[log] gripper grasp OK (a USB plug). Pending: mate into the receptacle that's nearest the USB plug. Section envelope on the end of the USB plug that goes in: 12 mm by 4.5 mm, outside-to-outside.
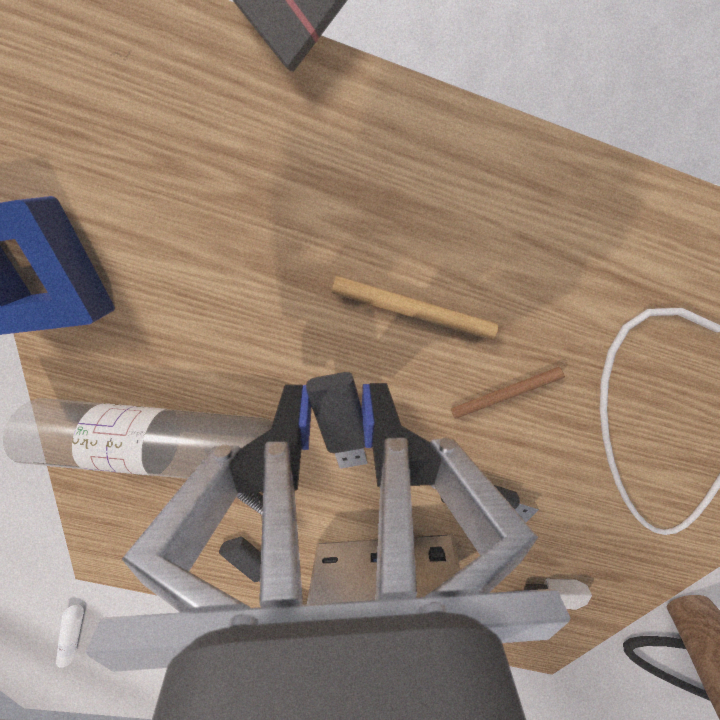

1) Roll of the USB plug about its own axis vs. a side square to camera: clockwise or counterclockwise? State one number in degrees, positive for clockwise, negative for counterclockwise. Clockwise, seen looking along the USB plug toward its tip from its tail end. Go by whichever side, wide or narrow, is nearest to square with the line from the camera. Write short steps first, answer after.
Across its tip, its midline runs from (339, 464) to (367, 459)
Square to the camera, that would run from (339, 466) to (366, 457)
So it's rolled about 10° clockwise
=> 10

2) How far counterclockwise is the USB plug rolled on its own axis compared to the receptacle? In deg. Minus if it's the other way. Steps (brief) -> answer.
Across its tip, its midline runs from (339, 464) to (367, 459)
Matched to the receptacle, that would run from (339, 463) to (367, 461)
So it's rolled about 6° counterclockwise
=> 6

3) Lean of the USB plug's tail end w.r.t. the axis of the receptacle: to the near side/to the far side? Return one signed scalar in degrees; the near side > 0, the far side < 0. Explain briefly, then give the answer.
If it were straight, the USB plug would be seen about 45° from end-on
It's seen about 39° from end-on
Its tail end leans 45 - 39 = 6° to the near side, so its tip points to the far side
=> 6
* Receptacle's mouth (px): (382, 557)
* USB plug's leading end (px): (353, 462)
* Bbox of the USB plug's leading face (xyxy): [339, 455, 367, 469]
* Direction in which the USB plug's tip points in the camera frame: [0.17, 0.79, 0.58]
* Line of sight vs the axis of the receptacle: 31°
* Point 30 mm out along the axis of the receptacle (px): (372, 521)
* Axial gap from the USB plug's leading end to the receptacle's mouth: 72.8 mm
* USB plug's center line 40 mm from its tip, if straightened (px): (331, 384)
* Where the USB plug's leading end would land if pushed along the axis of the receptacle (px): (381, 560)
